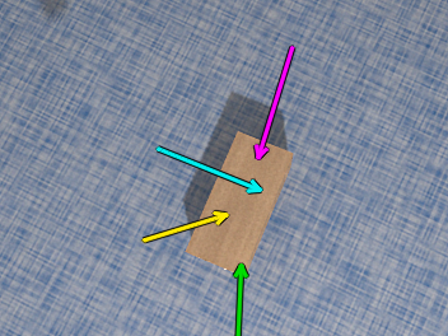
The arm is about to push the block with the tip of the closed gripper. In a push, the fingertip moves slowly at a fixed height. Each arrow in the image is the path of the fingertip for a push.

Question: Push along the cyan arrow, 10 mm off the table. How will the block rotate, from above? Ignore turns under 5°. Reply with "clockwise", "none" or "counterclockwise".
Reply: clockwise
